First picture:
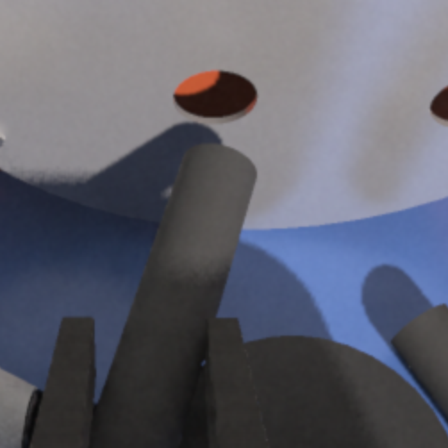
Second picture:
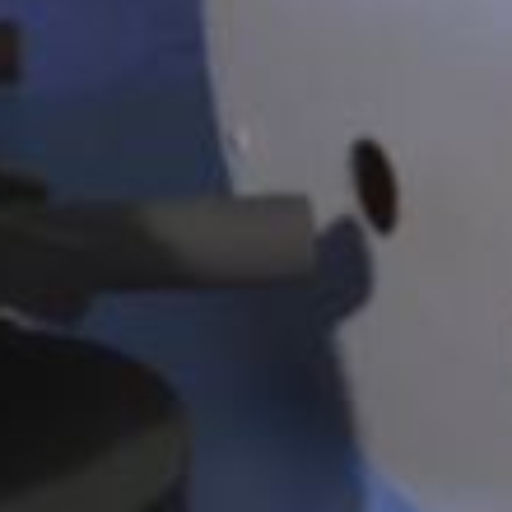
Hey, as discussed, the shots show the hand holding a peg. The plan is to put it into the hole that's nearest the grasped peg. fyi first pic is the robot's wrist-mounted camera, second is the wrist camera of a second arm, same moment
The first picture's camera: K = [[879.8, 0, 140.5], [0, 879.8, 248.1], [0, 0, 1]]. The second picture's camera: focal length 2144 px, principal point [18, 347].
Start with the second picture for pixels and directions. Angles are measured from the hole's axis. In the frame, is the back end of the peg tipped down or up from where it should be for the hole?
up

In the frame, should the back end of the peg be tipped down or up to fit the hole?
down

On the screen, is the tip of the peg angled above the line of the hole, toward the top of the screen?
No

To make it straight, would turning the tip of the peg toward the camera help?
No

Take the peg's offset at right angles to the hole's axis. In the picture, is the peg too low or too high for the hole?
It's too low in the picture.

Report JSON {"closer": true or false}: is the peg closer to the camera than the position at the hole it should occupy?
{"closer": false}
